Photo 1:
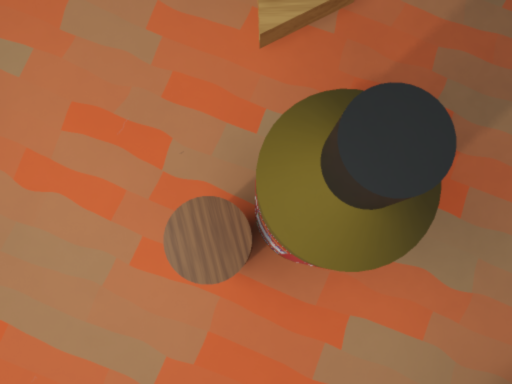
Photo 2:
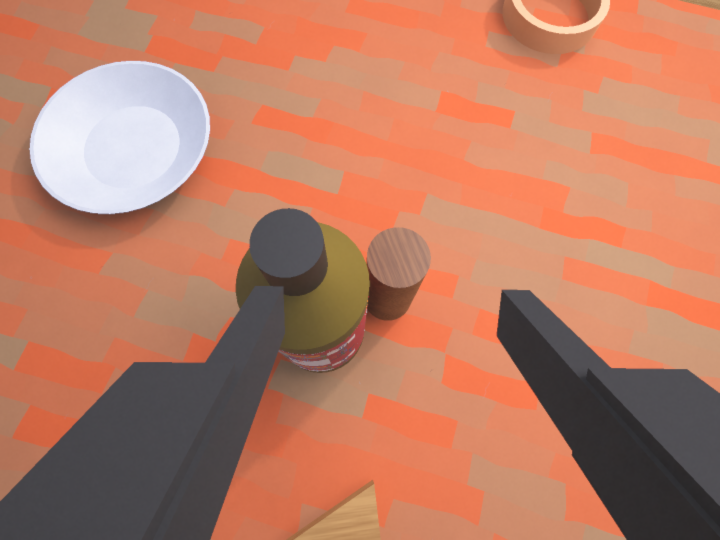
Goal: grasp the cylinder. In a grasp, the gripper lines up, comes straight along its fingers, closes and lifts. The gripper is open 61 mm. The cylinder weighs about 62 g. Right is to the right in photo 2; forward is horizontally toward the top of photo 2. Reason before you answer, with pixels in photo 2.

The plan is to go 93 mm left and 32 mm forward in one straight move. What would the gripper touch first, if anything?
Path of the gripper's tip: [391, 310] to [85, 207]
Height above the table: 217 mm to 217 mm
Nothing is in the way.
Answer: Nothing
